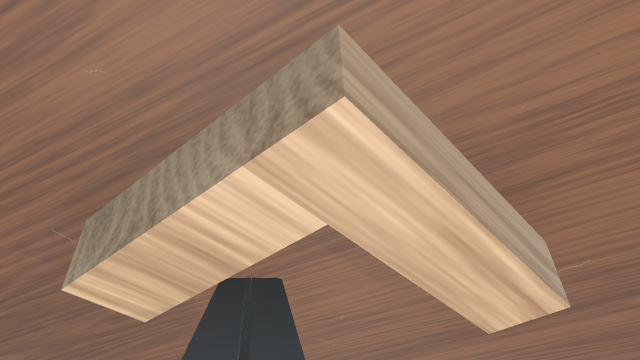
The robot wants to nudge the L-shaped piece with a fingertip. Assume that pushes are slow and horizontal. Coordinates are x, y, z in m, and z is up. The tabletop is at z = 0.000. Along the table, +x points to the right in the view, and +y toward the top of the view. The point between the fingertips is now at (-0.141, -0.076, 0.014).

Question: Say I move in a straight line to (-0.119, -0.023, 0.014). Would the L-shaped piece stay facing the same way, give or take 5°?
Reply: No

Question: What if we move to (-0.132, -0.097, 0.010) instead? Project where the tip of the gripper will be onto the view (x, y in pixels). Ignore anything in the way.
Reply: (289, 308)

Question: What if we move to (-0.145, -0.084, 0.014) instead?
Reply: (239, 297)
